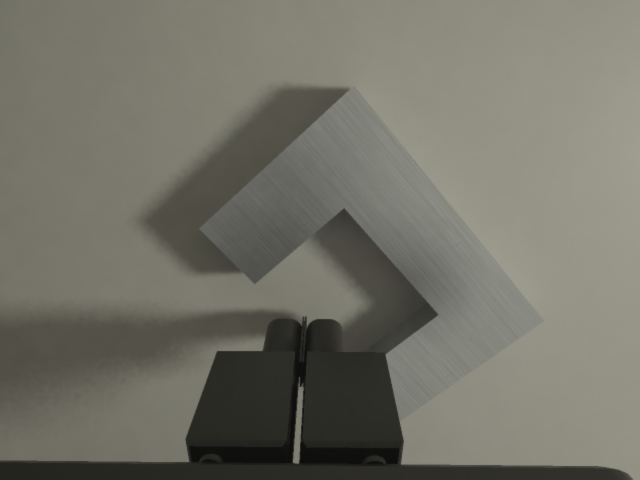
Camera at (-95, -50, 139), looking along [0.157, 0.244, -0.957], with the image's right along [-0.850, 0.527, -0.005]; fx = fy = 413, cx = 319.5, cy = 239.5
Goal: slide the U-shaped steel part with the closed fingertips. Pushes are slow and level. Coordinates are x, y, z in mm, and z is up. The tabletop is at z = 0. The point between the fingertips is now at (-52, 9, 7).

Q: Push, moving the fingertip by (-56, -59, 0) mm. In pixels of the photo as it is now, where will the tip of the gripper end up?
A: (356, 93)

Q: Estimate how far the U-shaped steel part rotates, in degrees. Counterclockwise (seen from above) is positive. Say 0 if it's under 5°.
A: -43

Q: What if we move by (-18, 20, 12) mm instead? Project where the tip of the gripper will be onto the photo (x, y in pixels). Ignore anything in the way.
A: (379, 365)

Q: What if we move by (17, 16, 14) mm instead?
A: (285, 409)
